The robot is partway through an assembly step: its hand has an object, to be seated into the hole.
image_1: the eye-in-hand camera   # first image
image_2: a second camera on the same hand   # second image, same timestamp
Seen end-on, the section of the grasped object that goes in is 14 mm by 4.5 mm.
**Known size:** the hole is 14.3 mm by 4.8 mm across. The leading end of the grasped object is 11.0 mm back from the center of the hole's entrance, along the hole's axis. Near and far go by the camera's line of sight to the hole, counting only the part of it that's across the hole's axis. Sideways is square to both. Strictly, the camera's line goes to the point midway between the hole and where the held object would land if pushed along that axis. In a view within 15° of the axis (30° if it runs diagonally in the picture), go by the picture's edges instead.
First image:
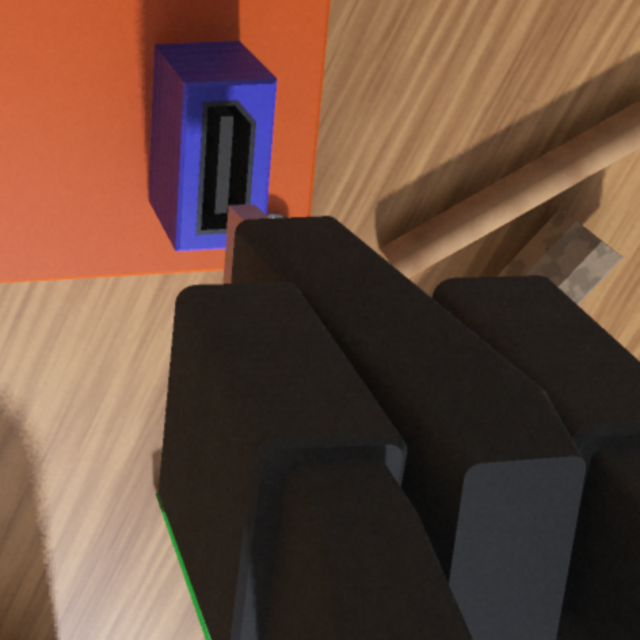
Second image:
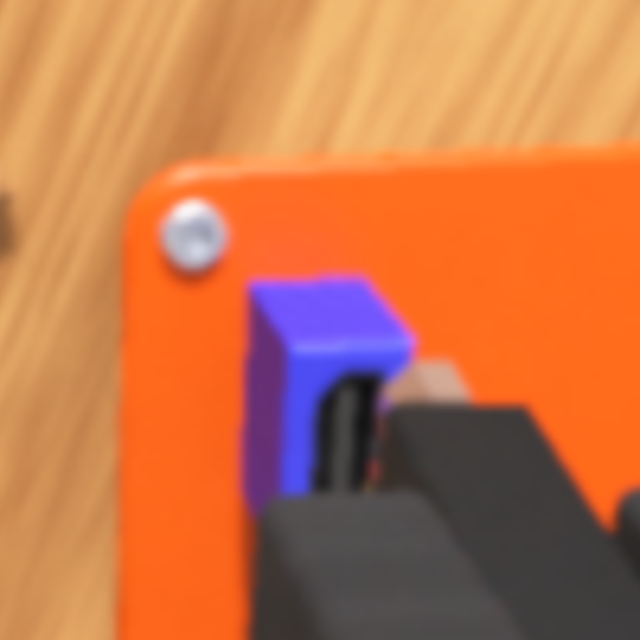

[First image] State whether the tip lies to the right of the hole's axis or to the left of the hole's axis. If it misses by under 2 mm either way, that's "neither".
neither
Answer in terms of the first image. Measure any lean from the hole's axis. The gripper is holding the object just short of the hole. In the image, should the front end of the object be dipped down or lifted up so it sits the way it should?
up
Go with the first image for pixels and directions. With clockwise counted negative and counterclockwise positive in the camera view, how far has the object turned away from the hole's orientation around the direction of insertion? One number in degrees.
-2.0°
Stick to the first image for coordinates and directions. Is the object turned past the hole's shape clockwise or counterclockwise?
clockwise
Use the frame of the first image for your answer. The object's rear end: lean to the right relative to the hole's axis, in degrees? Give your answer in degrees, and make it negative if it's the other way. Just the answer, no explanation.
+3.2
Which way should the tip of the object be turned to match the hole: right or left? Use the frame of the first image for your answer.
Right
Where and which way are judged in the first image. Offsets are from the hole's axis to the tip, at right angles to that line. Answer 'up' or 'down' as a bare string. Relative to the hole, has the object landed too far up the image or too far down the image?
down
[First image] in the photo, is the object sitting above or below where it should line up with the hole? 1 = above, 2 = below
2
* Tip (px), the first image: x=244, y=269
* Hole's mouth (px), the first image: x=226, y=168
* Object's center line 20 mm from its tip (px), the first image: x=325, y=358
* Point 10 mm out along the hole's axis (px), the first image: x=253, y=206
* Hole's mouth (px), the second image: x=345, y=457
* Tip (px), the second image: x=404, y=445
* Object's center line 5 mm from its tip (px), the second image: x=422, y=482
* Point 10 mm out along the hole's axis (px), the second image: x=383, y=518
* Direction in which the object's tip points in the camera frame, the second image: [-0.04, -0.45, 0.89]
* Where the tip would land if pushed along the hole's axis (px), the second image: x=360, y=383
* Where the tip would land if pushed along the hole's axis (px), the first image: x=215, y=223
